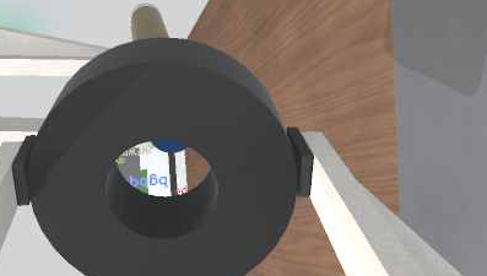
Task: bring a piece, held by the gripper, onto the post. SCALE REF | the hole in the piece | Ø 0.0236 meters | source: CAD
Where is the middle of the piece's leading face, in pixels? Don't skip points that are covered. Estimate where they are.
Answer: (164, 153)

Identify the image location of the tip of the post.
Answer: (173, 133)

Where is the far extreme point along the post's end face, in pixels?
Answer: (176, 148)

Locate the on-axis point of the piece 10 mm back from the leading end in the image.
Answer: (162, 173)

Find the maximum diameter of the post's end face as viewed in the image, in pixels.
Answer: 34

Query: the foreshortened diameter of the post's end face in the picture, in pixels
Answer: 32

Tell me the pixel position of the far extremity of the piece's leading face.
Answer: (185, 249)

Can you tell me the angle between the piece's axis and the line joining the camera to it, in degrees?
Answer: 26.0

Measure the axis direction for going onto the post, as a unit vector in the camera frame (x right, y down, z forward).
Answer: [-0.07, -0.40, 0.91]

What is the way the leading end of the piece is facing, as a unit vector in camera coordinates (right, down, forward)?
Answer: [0.04, -0.43, 0.90]

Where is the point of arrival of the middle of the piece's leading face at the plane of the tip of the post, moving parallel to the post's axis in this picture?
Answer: (162, 142)

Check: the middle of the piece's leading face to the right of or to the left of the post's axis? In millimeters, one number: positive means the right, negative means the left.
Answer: -3

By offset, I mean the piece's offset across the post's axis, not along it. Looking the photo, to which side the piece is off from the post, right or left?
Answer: Left

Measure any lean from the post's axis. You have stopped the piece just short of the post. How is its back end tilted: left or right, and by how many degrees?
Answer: Left, 6.3°

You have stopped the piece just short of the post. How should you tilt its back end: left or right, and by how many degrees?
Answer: Right, 6.3°

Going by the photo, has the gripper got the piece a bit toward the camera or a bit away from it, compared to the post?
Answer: A bit away from the camera, 2 mm.

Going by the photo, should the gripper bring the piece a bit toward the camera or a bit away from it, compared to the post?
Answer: A bit toward the camera, 2 mm.
